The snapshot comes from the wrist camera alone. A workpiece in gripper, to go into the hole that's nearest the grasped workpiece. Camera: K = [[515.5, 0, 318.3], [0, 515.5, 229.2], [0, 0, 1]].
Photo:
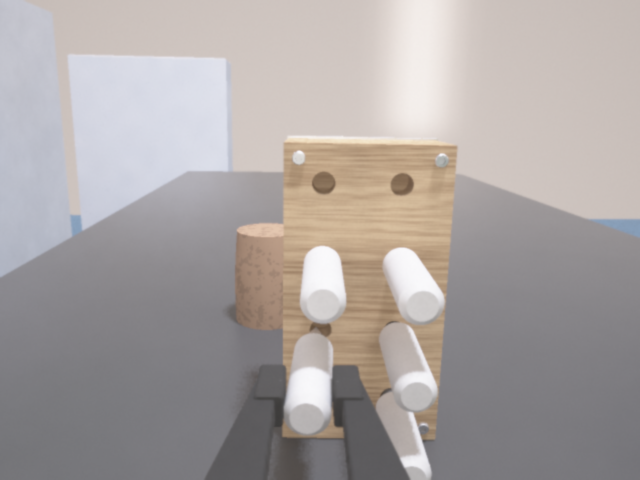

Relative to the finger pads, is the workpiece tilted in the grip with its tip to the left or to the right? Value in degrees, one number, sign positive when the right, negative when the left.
3

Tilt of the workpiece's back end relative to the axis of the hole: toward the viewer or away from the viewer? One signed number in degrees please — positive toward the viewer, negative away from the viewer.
-1

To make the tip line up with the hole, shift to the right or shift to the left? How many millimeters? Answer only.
Right, 1.8 mm

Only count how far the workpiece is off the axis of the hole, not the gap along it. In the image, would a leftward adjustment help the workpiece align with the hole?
No

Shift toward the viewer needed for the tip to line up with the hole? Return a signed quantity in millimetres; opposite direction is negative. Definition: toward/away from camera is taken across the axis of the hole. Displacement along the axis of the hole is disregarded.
-1.5

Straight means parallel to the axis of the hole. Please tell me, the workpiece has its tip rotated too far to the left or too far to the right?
Too far to the right.

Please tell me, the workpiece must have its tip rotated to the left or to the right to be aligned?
To the left.

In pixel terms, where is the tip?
(316, 328)

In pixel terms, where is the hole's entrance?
(320, 329)

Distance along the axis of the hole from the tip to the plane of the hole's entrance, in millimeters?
1.8 mm

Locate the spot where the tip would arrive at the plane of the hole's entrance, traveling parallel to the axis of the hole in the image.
(316, 326)

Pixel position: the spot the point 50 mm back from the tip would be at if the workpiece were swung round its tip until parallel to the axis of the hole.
(315, 398)

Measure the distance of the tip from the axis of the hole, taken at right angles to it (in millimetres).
2.3 mm
